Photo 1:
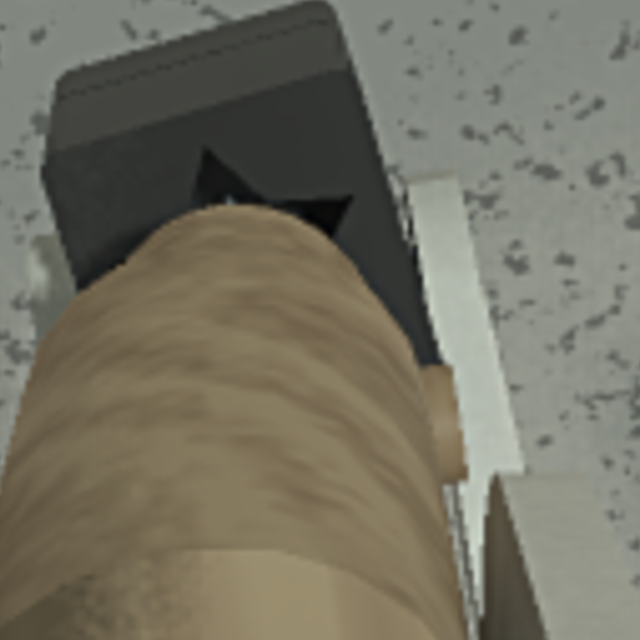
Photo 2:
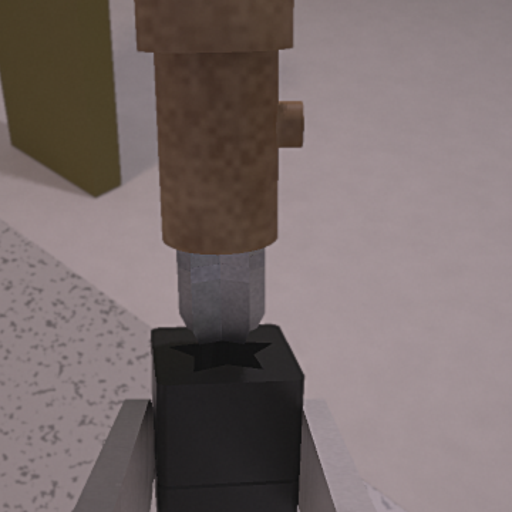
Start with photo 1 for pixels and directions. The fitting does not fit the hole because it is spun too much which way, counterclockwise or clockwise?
clockwise

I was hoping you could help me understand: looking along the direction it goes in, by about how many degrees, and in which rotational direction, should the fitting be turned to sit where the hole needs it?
8° counterclockwise

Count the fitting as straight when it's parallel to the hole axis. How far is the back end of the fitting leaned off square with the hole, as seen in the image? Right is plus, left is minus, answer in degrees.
-2°

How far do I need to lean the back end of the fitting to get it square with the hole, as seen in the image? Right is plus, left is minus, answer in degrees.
2°
